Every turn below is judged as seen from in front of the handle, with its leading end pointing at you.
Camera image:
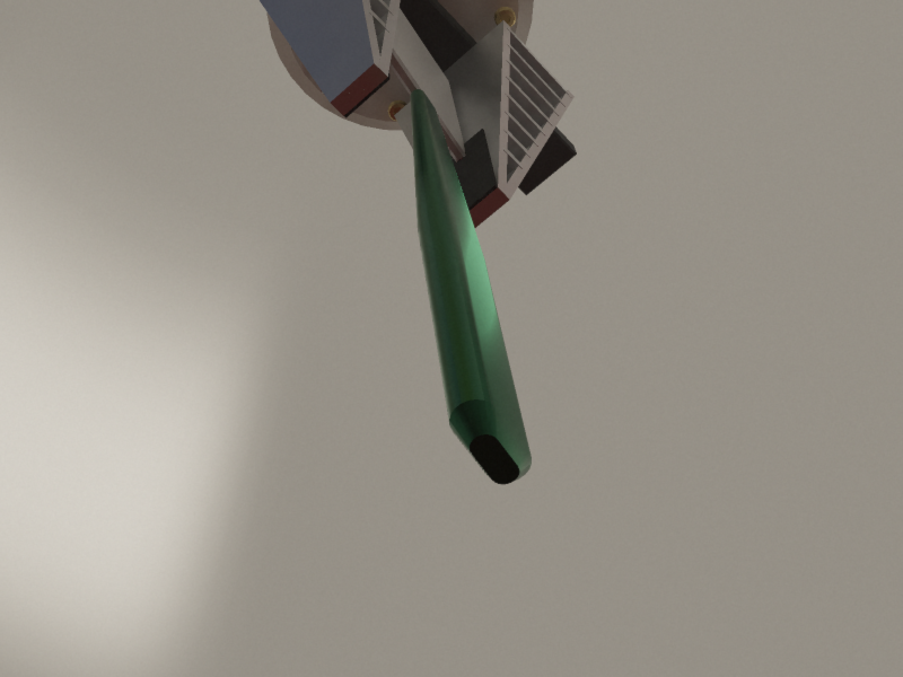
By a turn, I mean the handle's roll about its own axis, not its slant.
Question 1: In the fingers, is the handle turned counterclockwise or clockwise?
Clockwise
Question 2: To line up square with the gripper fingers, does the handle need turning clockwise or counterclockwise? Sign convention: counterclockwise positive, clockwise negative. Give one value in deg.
10
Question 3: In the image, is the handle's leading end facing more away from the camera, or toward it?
Toward
